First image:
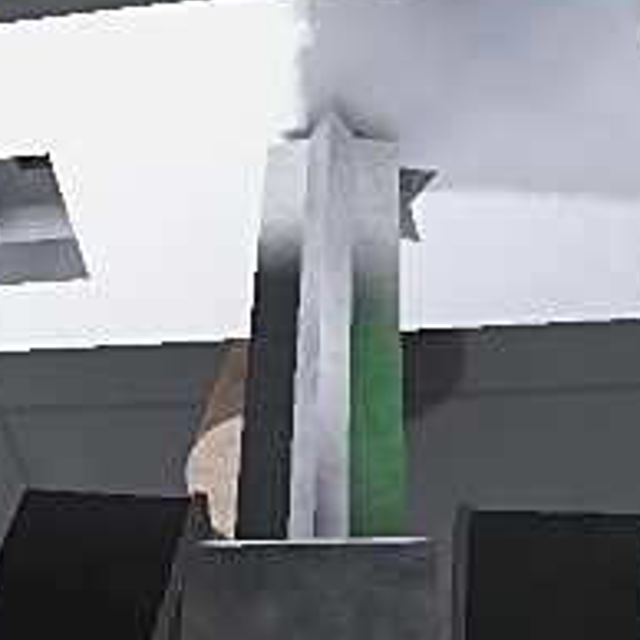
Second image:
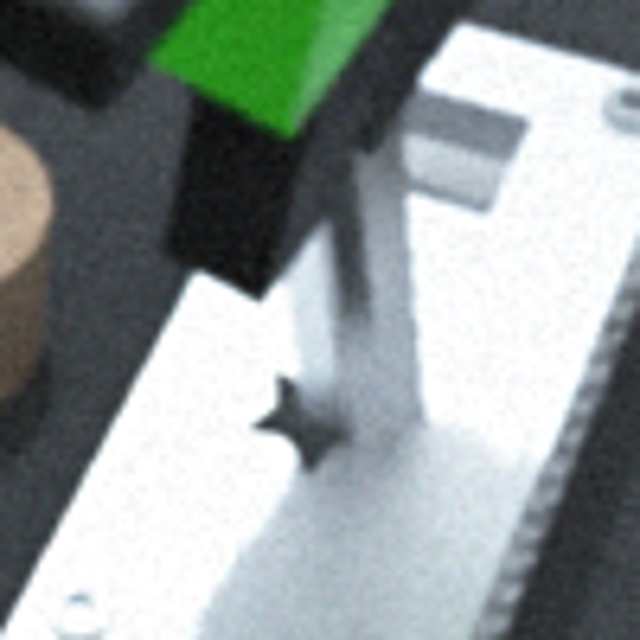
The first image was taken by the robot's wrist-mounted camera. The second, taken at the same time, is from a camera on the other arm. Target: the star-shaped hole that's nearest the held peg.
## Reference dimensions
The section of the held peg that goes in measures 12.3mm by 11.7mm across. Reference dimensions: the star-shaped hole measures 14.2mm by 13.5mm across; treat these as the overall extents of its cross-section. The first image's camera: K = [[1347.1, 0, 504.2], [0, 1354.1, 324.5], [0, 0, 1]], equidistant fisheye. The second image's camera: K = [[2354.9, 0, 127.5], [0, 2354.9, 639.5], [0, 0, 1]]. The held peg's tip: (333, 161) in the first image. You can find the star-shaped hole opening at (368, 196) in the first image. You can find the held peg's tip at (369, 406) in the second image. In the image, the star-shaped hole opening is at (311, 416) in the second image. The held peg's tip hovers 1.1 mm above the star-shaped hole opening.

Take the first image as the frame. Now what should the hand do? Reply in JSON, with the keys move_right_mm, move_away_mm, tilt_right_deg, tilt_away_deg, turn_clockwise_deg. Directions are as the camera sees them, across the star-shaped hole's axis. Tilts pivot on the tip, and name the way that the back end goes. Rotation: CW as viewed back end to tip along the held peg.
{"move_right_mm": 3.9, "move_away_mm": 4.0, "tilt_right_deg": -7, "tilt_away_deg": -6, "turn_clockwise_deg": -7}

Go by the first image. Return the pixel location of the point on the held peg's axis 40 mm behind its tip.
(321, 520)

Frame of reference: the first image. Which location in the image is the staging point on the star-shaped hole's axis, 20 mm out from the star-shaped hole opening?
(343, 333)

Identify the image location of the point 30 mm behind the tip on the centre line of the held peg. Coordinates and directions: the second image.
(345, 200)

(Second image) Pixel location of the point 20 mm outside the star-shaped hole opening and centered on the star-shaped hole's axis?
(325, 280)

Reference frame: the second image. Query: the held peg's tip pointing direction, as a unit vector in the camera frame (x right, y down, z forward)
[0.16, 0.51, 0.85]

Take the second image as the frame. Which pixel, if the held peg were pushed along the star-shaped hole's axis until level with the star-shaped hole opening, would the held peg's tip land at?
(368, 414)

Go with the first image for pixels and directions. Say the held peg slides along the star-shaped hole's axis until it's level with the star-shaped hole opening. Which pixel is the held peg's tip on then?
(335, 154)

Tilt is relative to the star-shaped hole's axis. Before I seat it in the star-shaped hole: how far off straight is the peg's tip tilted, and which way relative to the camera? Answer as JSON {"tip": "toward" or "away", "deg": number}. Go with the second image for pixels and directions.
{"tip": "away", "deg": 2}
